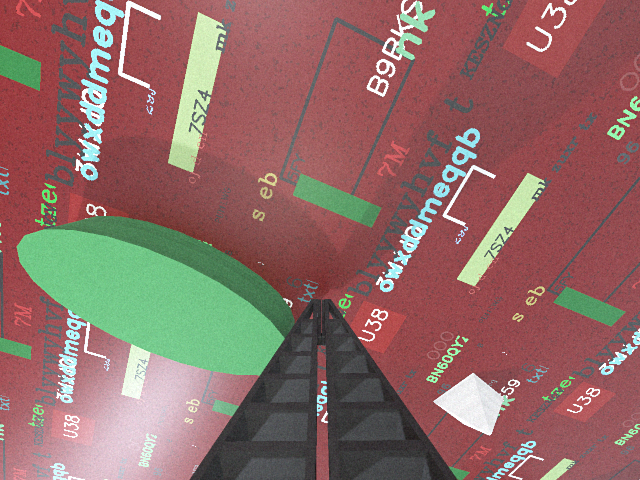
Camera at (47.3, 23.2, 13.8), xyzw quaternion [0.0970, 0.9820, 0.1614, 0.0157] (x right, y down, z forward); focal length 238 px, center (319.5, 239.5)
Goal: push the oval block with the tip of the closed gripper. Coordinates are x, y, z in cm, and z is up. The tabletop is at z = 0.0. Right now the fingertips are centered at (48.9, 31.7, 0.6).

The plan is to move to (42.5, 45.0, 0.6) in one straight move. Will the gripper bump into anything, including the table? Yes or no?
No

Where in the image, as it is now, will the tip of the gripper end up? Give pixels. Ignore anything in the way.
(432, 429)
